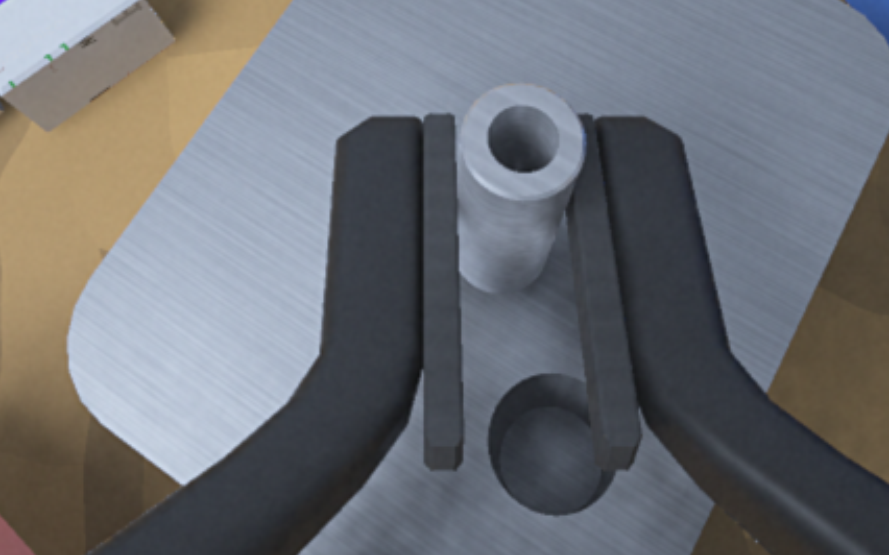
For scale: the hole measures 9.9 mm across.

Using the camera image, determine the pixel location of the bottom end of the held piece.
(499, 245)
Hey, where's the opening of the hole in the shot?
(553, 442)
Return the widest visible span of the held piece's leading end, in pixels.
97
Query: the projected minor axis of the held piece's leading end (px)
93
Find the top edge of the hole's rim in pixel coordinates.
(550, 373)
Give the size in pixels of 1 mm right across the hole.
13.4
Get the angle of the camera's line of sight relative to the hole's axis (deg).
3
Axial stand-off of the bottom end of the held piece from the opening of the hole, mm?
Unclear from nearly end-on: about 0 to 9 mm. A look from the side would settle it.
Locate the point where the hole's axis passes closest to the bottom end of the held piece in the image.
(553, 440)
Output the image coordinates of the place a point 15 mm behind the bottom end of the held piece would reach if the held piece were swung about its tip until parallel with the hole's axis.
(491, 193)
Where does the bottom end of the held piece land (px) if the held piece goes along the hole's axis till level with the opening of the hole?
(500, 251)
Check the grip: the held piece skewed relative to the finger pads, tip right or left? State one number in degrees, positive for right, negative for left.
0
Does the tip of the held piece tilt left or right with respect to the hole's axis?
left
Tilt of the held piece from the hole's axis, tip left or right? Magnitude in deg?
6° left
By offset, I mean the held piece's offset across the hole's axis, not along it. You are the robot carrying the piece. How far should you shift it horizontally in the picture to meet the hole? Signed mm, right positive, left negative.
+3 mm
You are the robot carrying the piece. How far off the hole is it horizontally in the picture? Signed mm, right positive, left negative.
-3 mm
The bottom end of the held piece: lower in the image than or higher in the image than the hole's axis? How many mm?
14 mm higher
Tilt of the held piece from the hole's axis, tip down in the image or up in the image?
down
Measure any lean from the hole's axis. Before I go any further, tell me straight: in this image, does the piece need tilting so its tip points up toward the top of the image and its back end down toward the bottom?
Yes
